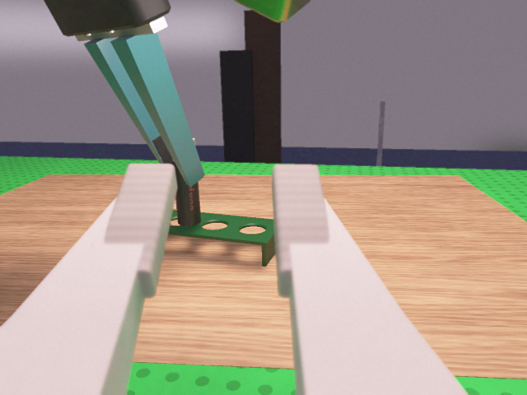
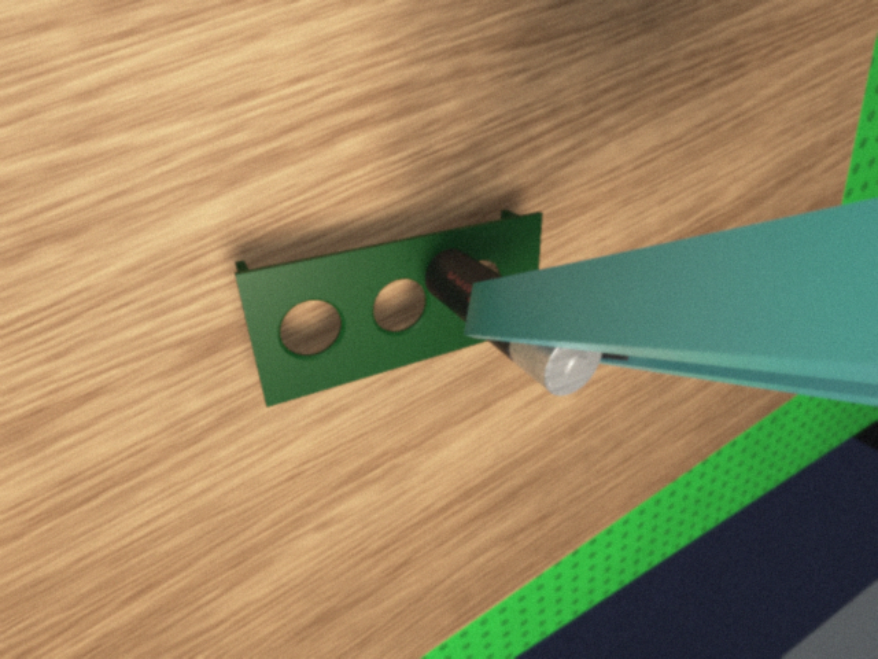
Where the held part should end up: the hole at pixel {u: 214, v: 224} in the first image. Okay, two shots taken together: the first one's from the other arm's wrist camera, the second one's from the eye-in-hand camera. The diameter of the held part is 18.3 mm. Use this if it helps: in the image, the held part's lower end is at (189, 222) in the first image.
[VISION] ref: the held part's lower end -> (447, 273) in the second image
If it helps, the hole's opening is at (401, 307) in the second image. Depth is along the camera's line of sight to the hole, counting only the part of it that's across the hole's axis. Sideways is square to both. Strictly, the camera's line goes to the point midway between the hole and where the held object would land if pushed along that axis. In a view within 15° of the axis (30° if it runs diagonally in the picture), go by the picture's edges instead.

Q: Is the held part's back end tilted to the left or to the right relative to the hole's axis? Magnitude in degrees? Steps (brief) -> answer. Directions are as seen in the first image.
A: Tip at (189, 222)
20 mm back along its center line: (187, 197)
If it were straight, that would be at (187, 197)
The difference has a component of 0.3 px to the left
At about 1.32 px/mm, that's 0.3 / 1.32 = 0.2 mm
Its back end leans asin(0.2 / 20) = 1° that way, so its tip points to the right
Answer: left, 1°
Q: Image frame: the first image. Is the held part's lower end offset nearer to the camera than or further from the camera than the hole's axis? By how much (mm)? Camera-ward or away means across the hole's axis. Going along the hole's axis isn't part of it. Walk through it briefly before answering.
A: The first image: tip at (189, 222), hole at (214, 224)
The second image: tip at (447, 273), hole at (401, 307)
Let g be the gap along the axis, d the offset away from the first image's camera, and s the offset to the right in the first image
s ≈ -19.5 mm
In the first image it looks 2.8 mm out along the axis: 0.94 g + 0.35 d + 0.01 s = 2.8
In the second image it looks 2.9 mm out along the axis: 0.56 g + 0.82 d - 0.11 s = 2.9
Solving: g = 3.8 mm, d = -1.7 mm
Answer: nearer, 1.7 mm
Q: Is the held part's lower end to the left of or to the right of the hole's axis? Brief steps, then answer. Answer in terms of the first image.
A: Tip at (189, 222), hole at (214, 224)
Gap along the axis ≈ 3.8 mm
Pushed straight in, it lands at (190, 226)
Its miss has a component of 25.0 px to the left
Scale that way ≈ 1.28 px/mm
Offset = 25.0 / 1.28 = 19.5 mm
Answer: left
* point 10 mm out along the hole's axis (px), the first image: (214, 212)
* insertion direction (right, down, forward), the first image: [0.02, 0.96, 0.29]
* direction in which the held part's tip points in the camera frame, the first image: [0.03, 0.96, 0.27]
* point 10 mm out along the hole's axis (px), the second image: (413, 319)
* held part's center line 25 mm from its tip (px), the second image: (487, 302)
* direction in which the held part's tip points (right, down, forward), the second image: [-0.47, -0.43, 0.77]
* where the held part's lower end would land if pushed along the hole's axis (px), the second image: (442, 269)
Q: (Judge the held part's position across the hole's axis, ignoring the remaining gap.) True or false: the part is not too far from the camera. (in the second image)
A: False
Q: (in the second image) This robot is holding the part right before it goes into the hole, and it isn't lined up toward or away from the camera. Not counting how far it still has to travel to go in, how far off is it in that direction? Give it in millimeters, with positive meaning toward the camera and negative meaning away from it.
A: -2.8 mm
